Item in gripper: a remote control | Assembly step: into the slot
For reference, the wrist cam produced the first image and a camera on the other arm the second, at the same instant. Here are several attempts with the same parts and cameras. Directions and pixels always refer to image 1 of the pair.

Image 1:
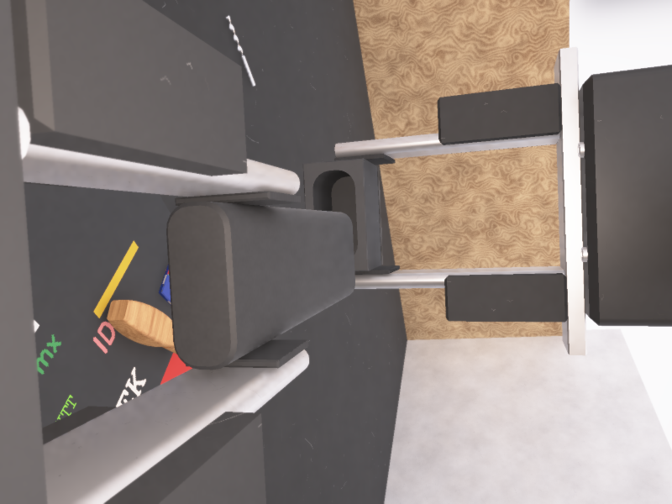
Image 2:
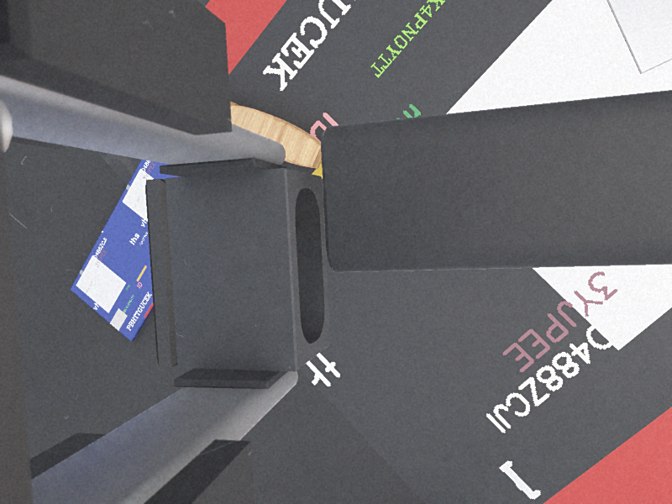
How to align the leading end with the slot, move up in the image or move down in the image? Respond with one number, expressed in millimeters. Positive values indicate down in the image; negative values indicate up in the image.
-14.1
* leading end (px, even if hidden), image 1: [337, 254]
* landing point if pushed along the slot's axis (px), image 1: [341, 254]

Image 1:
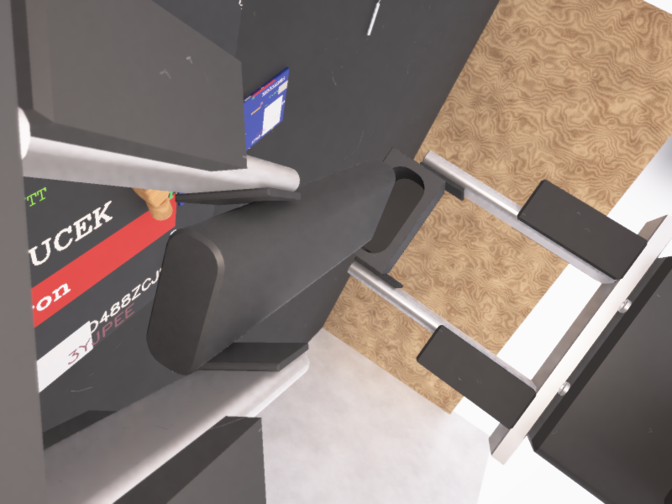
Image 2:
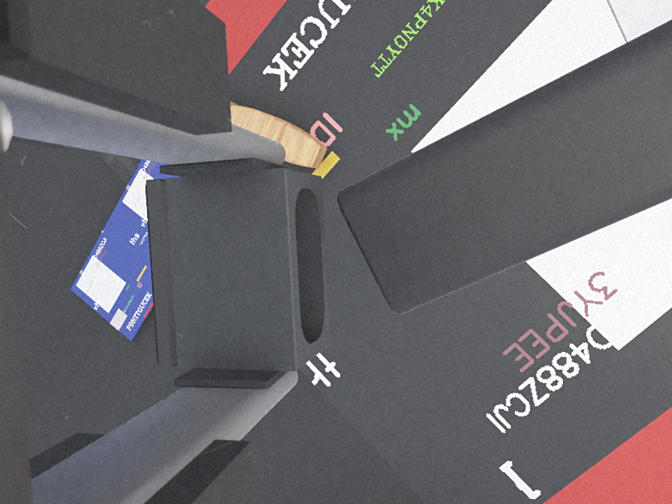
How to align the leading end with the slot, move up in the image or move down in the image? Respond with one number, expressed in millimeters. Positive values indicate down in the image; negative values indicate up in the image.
+1.5
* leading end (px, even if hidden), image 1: [367, 202]
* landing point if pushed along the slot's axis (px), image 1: [371, 206]

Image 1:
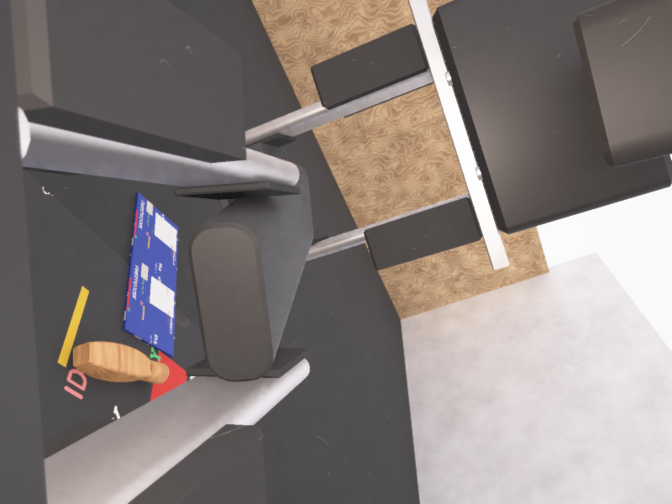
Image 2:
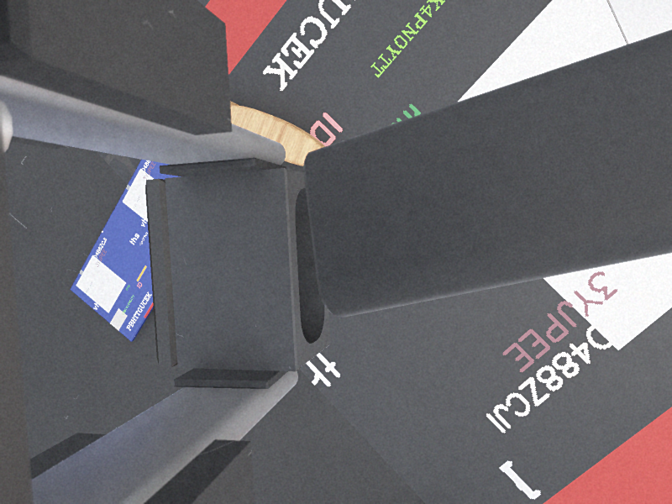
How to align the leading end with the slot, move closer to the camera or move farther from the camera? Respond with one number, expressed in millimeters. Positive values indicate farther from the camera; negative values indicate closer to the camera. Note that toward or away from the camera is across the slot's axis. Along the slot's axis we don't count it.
+20.4
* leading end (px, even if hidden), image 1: [293, 207]
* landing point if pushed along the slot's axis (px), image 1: [300, 206]
